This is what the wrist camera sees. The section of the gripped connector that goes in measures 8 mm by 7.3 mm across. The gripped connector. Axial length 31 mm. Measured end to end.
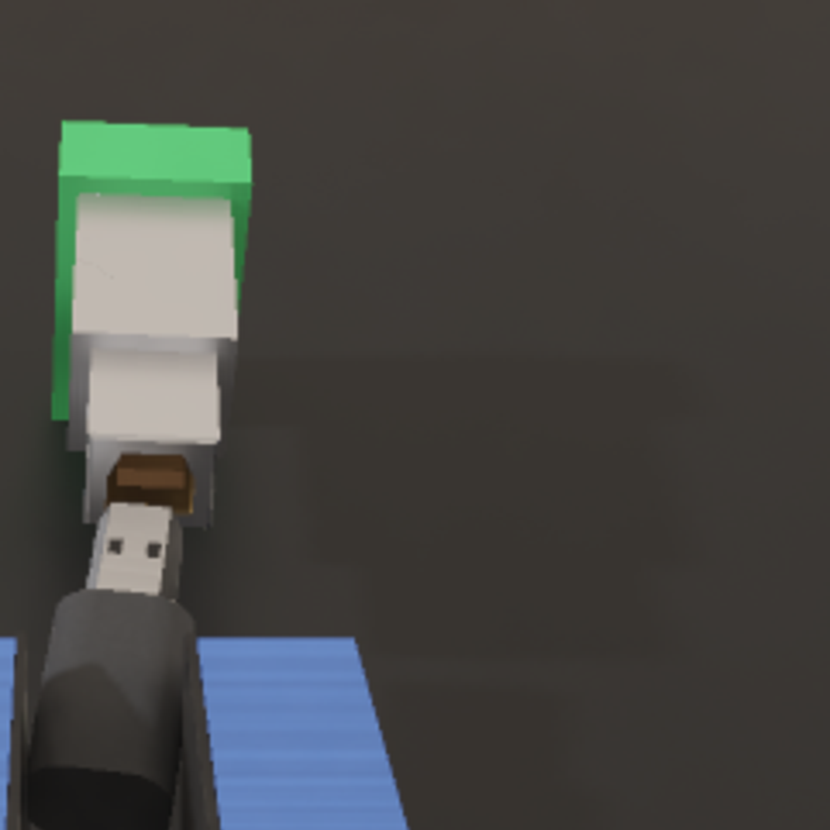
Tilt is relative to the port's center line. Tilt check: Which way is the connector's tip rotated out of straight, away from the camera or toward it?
The tip is rotated 3° toward the camera.
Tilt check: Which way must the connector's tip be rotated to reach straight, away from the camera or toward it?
The tip must be rotated 3° away from the camera.
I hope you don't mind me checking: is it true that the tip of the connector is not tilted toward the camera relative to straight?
No
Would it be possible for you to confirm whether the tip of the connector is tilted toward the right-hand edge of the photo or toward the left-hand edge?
It is tilted toward the right-hand edge.
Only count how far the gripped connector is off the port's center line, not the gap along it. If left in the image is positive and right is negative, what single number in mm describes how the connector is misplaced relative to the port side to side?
+1 mm
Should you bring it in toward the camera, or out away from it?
In toward the camera
